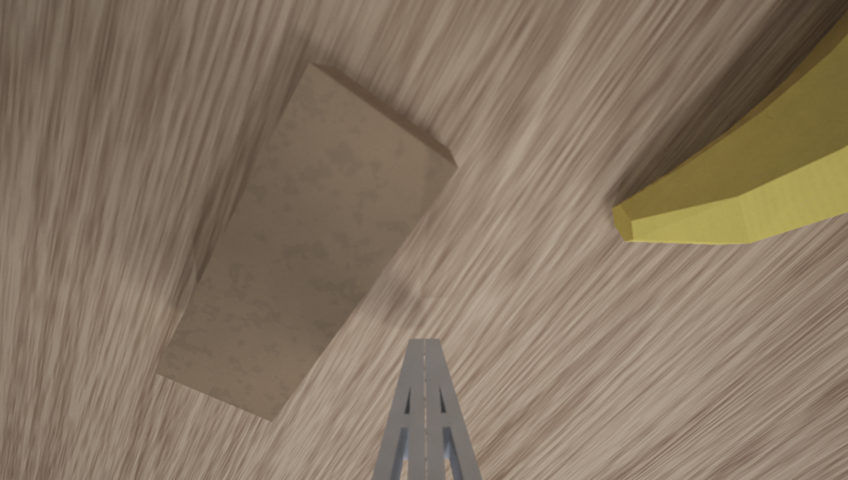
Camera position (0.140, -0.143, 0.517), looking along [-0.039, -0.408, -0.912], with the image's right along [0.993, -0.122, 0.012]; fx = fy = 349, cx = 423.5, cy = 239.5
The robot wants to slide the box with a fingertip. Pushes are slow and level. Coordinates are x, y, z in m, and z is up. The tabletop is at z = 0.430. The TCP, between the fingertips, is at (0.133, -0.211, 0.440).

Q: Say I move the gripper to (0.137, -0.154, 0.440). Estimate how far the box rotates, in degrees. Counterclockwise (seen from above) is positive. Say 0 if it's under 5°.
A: 16

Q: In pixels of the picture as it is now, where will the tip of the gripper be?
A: (410, 143)
